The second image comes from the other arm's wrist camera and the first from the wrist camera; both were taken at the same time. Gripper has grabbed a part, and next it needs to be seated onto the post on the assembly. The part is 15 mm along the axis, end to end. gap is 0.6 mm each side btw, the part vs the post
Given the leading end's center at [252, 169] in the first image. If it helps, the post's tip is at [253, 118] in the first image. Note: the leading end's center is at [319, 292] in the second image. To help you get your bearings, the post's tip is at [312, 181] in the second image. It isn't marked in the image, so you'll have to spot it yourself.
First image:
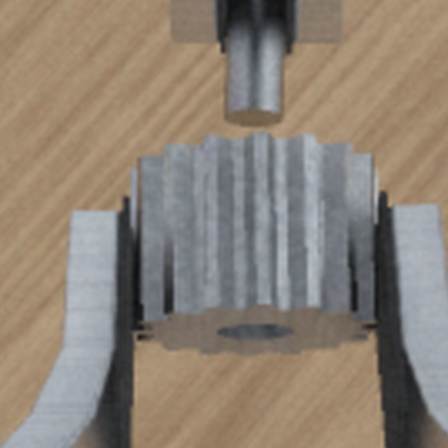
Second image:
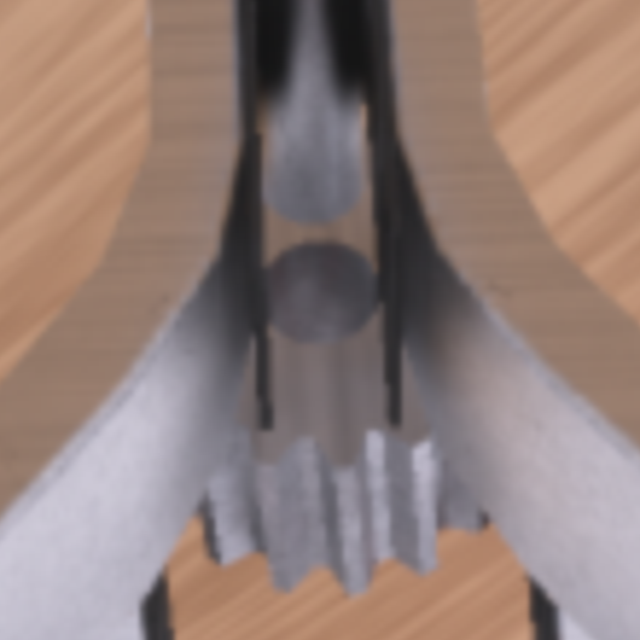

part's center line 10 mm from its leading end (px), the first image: [254, 280]
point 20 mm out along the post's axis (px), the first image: [246, 336]
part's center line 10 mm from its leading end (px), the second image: [329, 386]
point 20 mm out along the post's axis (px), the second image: [314, 374]
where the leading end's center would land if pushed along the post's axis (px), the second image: [318, 233]
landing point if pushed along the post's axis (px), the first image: [254, 106]

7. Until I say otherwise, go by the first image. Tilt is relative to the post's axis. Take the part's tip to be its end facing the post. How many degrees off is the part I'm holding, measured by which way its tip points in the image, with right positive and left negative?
-3°

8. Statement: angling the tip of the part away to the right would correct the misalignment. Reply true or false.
true

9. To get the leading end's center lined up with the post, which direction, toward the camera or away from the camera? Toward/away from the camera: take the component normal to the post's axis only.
away
